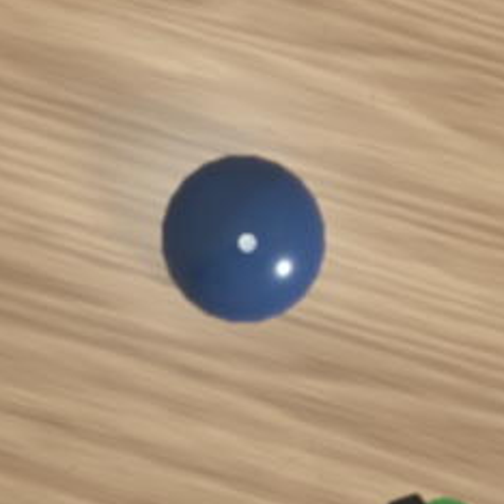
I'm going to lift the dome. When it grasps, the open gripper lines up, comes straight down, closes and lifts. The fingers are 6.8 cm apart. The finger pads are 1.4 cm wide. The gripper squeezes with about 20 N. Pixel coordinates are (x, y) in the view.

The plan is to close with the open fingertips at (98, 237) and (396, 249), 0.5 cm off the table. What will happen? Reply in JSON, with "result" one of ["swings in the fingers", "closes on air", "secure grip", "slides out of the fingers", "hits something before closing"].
{"result": "secure grip"}
